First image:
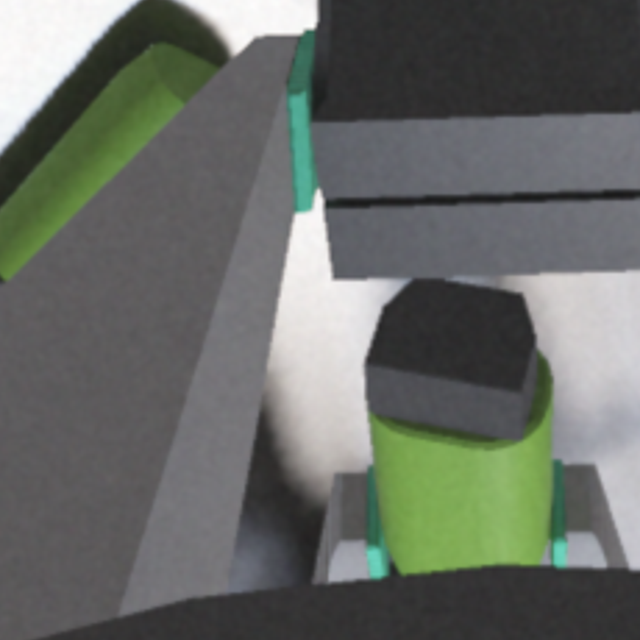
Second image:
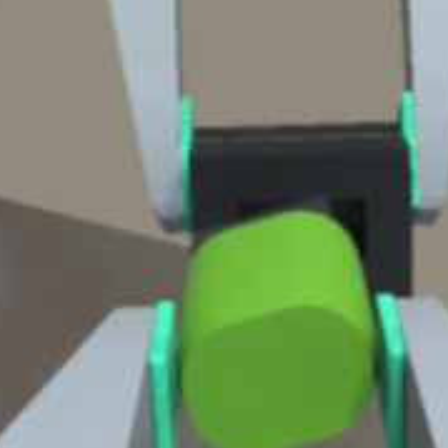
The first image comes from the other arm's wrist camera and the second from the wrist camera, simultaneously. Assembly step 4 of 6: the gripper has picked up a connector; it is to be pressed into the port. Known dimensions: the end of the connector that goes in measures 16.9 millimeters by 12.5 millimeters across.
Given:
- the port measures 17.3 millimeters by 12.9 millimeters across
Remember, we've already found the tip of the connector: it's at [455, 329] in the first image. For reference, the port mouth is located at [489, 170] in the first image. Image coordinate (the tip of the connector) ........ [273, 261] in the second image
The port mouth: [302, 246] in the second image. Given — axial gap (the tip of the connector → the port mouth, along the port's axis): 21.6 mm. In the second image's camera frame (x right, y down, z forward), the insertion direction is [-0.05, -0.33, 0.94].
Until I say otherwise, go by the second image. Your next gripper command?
Roll the connector 15° clockwise, as seen from its tail end. Move the connector 4.1 mm right and 3.5 mm down in the image. Then guide it straight in.
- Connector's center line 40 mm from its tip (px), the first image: [466, 518]
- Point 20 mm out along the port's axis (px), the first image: [492, 291]
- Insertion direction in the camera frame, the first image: [0.00, -0.66, -0.75]
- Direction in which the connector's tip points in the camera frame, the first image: [0.00, -0.66, -0.75]
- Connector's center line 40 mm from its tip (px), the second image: [277, 360]
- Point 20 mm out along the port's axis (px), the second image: [306, 284]
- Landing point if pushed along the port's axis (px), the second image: [272, 221]
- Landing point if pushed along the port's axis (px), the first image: [448, 200]

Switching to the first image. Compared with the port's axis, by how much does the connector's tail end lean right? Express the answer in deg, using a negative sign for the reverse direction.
0

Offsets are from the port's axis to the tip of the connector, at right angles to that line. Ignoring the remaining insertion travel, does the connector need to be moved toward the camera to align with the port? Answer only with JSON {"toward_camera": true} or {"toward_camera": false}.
{"toward_camera": false}

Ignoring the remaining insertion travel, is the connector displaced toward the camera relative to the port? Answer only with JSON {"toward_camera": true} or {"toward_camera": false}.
{"toward_camera": true}
